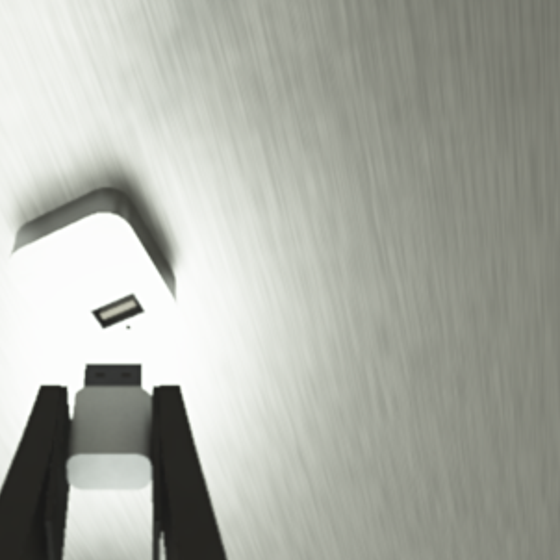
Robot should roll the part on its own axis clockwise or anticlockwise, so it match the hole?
anticlockwise
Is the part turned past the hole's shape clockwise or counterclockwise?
clockwise
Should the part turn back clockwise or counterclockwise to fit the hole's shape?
counterclockwise
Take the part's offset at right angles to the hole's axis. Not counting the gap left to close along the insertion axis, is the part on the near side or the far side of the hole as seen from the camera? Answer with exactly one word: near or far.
near
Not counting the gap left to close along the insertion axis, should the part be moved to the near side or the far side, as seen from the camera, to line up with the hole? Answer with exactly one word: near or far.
far
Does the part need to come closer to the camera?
No.
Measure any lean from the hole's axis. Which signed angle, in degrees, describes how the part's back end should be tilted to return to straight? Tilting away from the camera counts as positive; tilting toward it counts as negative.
+4°
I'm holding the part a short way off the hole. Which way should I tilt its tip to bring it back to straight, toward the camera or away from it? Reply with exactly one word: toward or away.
toward
